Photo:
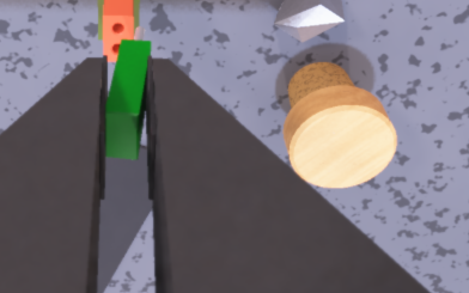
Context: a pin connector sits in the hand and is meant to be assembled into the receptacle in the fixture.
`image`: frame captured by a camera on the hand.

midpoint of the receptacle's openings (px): x=118, y=39
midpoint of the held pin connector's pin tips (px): x=140, y=40
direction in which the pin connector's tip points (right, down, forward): [0.14, -0.56, 0.81]

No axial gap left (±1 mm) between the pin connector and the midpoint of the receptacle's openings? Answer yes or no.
yes
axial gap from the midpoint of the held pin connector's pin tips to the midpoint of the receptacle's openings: 0.5 mm
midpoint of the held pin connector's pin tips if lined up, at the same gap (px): x=118, y=40
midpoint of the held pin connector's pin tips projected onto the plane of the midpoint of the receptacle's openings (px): x=140, y=39
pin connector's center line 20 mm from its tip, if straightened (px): x=141, y=94

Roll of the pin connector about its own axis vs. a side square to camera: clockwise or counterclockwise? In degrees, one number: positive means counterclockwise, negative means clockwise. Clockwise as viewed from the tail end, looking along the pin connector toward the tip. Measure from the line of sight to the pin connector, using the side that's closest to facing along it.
8

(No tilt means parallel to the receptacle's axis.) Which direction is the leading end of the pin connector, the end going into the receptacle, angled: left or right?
right

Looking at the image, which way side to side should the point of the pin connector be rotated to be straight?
Left

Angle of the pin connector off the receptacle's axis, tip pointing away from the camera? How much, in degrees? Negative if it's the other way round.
-4

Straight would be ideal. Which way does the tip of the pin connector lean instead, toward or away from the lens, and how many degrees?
Toward the lens, 4°

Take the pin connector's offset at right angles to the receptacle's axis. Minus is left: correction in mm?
-4.7 mm

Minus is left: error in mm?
4.7 mm
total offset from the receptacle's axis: 4.7 mm
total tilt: 8°
